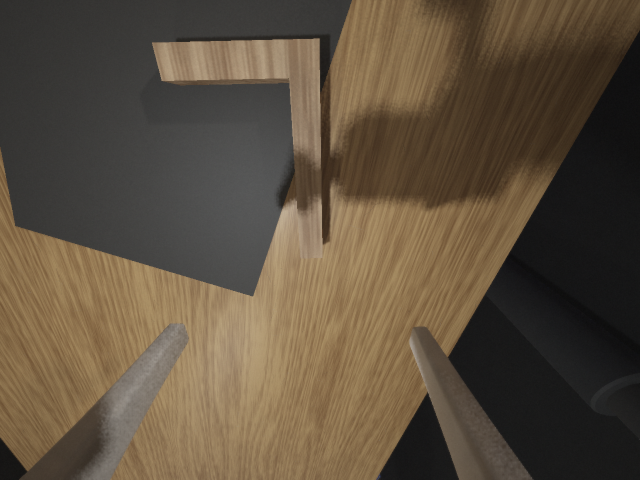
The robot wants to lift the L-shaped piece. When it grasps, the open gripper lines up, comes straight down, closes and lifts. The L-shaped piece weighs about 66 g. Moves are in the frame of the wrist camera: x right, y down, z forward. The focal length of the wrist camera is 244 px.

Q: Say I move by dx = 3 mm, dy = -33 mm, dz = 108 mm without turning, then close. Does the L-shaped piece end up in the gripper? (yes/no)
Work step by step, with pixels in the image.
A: Open fingertips: (253, 253) and (371, 254)
Their height above the table: 13 mm
Way in: clear.
The fingers overlap it by 10 mm from their tips.
Width at the pads: 19 mm
Once gripped, the pads press on it head-on.
Weight: about 66 g
Center of mass: (283, 134), 101 mm horizontally from the middle of where it's gripped
The pads can hold that.
Answer: yes
